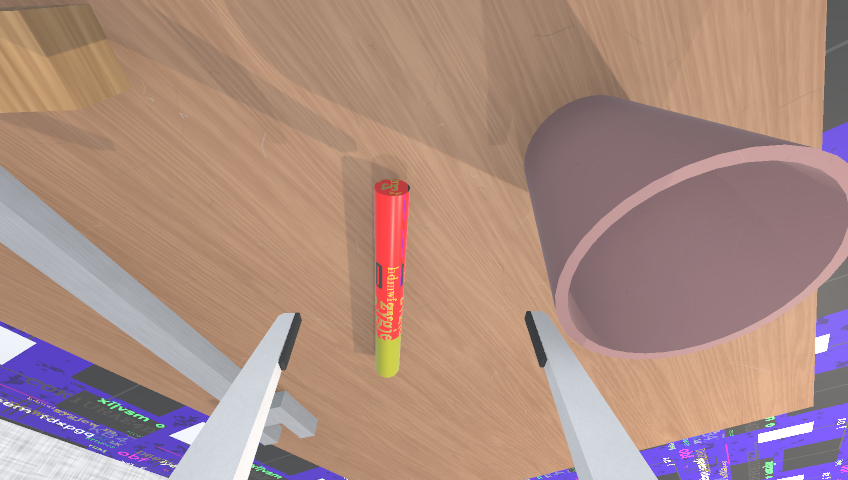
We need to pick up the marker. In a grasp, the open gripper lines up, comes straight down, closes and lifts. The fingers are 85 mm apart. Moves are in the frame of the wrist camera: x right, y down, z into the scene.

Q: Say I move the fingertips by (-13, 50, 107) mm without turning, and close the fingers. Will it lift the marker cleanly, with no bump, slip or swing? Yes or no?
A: Yes

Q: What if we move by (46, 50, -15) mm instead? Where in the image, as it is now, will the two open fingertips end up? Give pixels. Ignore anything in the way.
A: (422, 475) and (672, 470)

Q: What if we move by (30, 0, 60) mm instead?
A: (394, 292) and (547, 291)

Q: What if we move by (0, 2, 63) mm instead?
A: (340, 294) and (492, 293)

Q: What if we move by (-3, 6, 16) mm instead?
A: (308, 321) and (508, 319)

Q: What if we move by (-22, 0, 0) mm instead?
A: (242, 315) and (467, 314)
